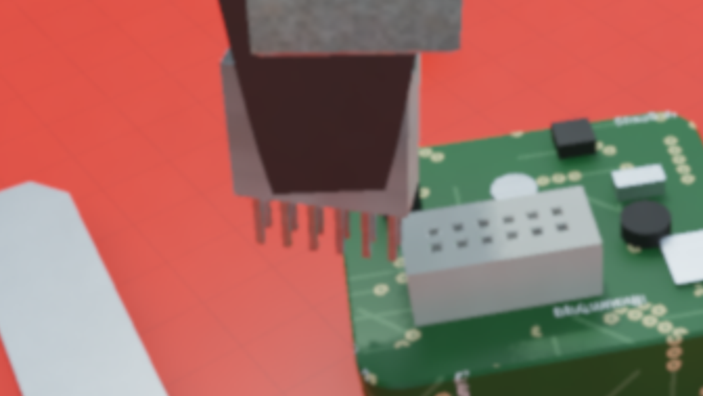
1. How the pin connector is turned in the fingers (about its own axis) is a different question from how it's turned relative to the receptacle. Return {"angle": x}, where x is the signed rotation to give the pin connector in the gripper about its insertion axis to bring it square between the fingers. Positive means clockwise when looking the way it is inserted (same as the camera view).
{"angle": -16.3}
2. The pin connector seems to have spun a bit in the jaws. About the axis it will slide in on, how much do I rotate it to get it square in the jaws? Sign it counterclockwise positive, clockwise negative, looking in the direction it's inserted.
16.3°
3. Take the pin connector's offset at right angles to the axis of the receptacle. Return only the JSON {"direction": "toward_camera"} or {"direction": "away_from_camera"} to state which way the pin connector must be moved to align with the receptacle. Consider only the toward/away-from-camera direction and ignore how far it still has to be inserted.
{"direction": "away_from_camera"}
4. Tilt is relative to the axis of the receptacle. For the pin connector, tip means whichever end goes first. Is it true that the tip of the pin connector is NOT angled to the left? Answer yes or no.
no
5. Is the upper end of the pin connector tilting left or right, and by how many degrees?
Right, 8.1 degrees
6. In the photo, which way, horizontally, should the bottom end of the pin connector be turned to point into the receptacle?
Right
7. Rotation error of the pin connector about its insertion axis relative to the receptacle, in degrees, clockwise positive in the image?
+16.3
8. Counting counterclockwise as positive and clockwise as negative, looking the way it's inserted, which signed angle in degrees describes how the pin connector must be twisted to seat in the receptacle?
16.3°
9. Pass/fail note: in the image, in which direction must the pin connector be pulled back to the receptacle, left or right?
Right
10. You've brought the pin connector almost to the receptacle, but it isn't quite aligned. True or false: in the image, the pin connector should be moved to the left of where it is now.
False
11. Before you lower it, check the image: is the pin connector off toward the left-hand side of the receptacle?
Yes
